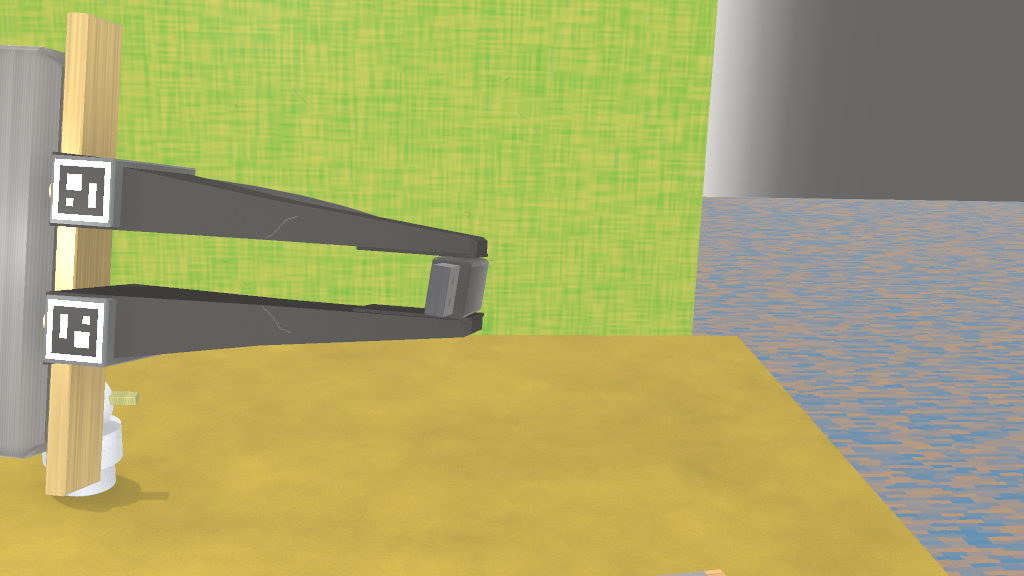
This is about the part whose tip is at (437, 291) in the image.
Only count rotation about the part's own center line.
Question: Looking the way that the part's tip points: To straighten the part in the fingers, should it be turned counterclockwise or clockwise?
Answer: clockwise
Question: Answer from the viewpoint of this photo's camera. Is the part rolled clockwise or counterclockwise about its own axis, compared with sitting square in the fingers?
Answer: clockwise
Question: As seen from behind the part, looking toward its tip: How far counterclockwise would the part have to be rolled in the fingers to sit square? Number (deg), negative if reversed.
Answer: -6
